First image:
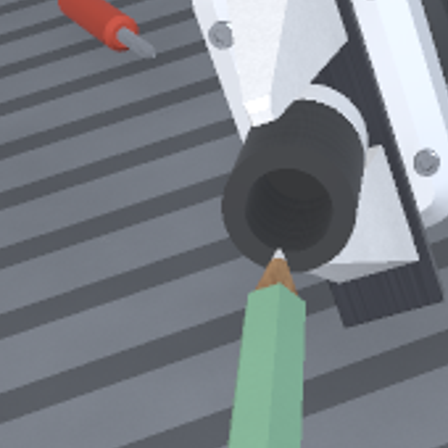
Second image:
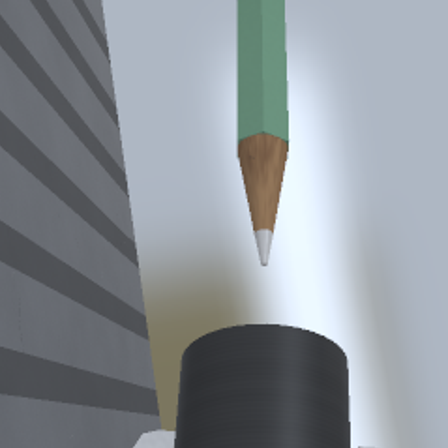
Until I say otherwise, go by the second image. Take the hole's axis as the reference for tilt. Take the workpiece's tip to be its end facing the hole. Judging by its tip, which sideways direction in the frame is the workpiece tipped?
Right
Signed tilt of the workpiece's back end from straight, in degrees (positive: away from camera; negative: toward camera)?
-4.2°
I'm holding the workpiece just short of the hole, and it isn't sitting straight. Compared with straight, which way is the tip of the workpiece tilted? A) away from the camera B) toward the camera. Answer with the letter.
A
